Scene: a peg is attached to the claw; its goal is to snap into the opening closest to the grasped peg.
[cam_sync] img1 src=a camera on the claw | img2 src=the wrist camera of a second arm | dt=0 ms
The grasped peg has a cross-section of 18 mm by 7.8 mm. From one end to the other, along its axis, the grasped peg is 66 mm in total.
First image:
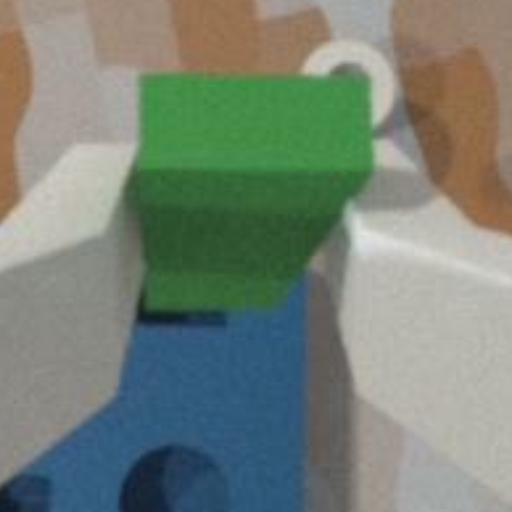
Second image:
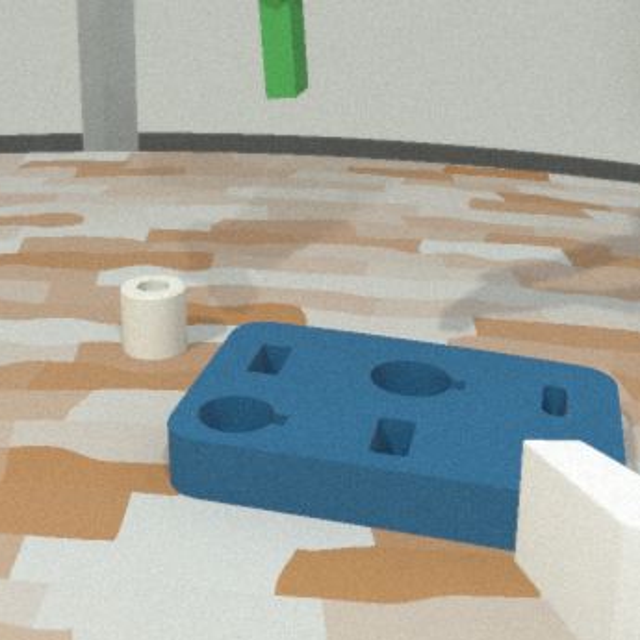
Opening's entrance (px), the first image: x=181, y=304
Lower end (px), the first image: x=210, y=282
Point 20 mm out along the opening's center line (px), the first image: x=184, y=296
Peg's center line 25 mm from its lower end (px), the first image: x=222, y=242
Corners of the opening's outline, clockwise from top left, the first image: x=137, y=281, x=227, y=284, x=226, y=327, x=135, y=325
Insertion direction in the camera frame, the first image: [-0.09, 0.15, 0.99]
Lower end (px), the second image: x=287, y=92
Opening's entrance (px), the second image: x=270, y=359
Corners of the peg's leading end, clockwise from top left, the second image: x=266, y=98, x=280, y=88, x=308, y=87, x=295, y=98
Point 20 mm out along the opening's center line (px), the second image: x=271, y=295
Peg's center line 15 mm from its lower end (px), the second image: x=283, y=37
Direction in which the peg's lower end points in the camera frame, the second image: [0.08, 0.83, 0.56]
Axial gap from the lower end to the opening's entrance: 78.2 mm
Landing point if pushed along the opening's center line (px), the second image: x=281, y=357
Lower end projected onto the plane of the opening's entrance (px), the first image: x=191, y=318
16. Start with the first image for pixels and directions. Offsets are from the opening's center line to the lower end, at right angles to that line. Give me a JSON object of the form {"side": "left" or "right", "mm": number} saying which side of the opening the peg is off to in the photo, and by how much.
{"side": "right", "mm": 2.2}
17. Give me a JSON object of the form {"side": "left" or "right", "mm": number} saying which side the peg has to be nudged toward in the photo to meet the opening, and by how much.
{"side": "left", "mm": 2.2}
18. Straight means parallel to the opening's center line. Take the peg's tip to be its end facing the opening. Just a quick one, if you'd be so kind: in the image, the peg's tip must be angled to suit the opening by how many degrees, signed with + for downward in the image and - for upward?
-5°
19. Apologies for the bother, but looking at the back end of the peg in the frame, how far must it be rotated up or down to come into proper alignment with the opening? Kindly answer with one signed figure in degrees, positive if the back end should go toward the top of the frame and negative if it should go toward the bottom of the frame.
-5°
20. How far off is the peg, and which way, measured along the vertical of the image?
3.0 mm toward the bottom
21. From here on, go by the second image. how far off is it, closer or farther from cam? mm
farther, 1.5 mm
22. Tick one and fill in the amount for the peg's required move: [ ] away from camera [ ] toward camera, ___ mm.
Toward camera, 1.5 mm
